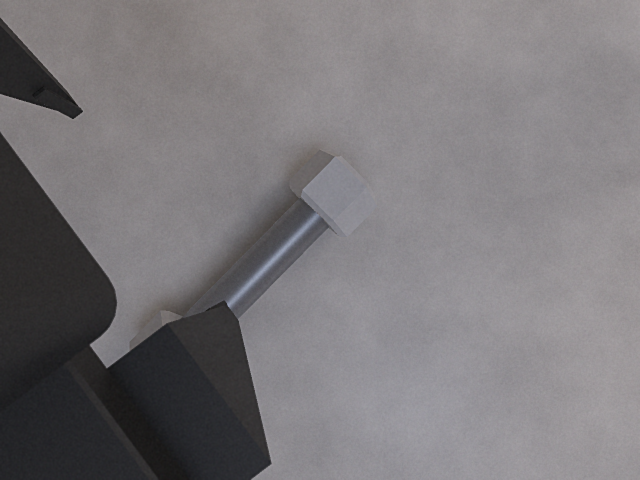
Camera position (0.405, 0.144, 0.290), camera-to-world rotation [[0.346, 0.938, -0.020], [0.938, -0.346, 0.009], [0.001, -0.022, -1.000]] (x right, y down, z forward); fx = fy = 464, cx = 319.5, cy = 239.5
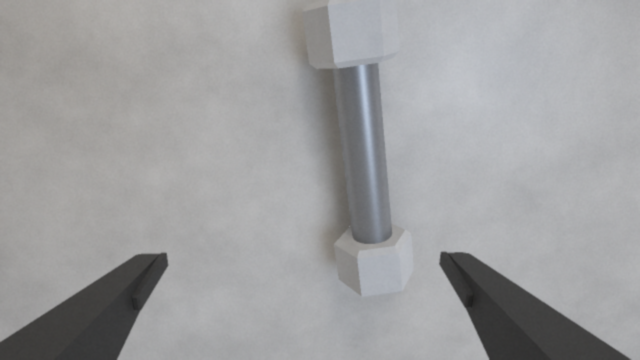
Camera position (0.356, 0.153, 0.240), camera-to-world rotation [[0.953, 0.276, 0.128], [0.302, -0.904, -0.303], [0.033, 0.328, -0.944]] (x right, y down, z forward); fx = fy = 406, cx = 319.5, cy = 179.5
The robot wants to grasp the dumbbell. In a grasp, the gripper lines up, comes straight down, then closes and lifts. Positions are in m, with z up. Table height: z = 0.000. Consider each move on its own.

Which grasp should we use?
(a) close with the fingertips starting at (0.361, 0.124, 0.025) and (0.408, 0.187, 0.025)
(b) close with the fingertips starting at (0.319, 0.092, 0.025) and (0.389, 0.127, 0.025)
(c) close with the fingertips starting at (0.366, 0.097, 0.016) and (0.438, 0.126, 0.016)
(c)

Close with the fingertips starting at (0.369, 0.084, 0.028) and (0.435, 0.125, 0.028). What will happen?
It slips out of the fingers as they lift.

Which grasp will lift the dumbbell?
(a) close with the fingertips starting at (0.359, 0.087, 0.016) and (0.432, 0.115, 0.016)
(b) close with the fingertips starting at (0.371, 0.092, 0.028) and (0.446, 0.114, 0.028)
(a)

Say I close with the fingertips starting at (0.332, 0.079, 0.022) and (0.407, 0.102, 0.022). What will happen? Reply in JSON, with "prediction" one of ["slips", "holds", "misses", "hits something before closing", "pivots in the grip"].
{"prediction": "hits something before closing"}

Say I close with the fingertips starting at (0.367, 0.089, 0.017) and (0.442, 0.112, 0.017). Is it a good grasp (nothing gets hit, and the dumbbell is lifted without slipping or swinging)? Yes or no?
Yes
